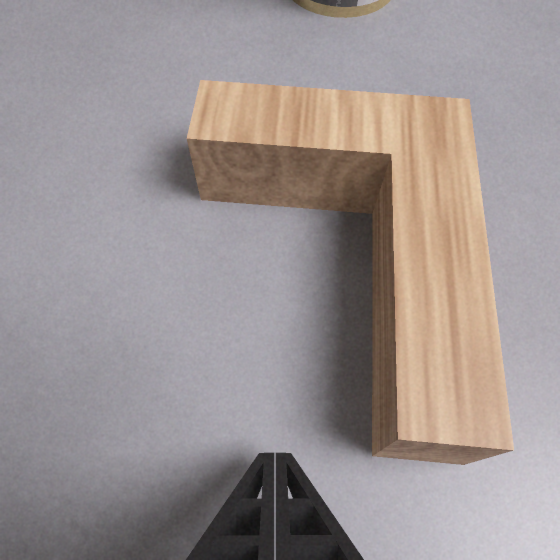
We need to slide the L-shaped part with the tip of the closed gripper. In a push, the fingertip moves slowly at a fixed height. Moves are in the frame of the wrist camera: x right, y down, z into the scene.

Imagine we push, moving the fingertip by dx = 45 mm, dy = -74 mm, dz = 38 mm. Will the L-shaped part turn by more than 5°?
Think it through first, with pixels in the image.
The push goes from [275, 460] to [414, 184].
In the image, it goes mostly up.
The center of mass is at [371, 219]. Projected to the push's height, it's at [369, 223].
The push's line passes right of the center of mass.
Pushing up, right of the center of mass, turns it counterclockwise.
Answer: Yes.
